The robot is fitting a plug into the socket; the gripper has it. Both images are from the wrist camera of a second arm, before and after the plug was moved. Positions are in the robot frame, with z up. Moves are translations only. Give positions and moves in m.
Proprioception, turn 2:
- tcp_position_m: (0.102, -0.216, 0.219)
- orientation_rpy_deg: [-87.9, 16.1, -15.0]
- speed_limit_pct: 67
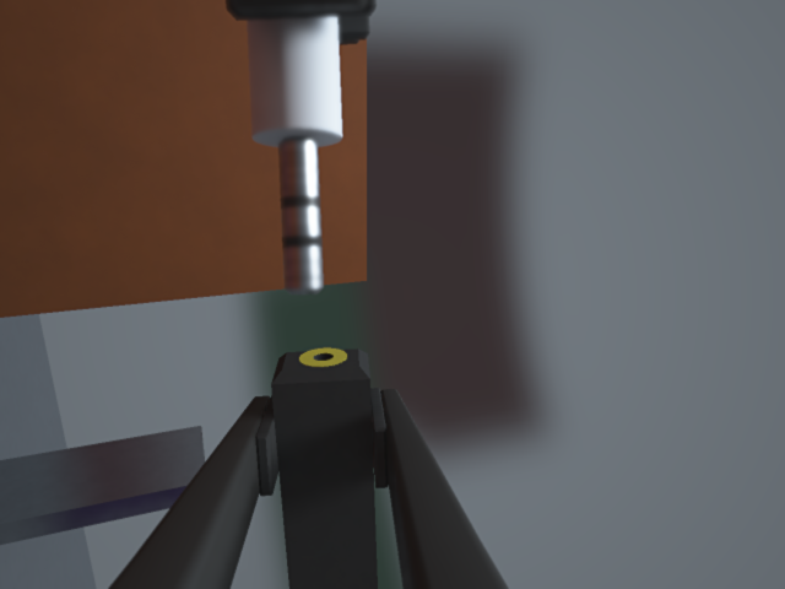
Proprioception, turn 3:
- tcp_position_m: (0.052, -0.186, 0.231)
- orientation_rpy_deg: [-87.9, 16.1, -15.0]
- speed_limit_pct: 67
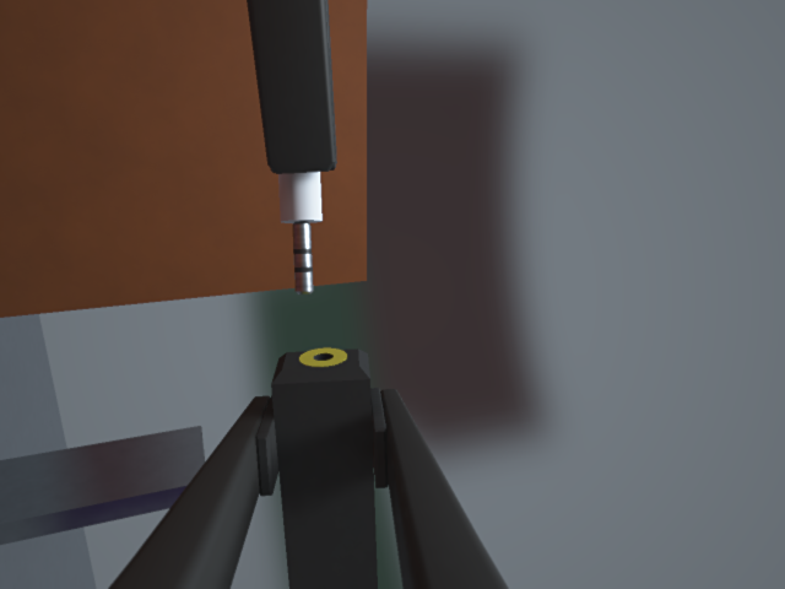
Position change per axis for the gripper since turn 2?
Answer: (-0.050, 0.030, 0.012)
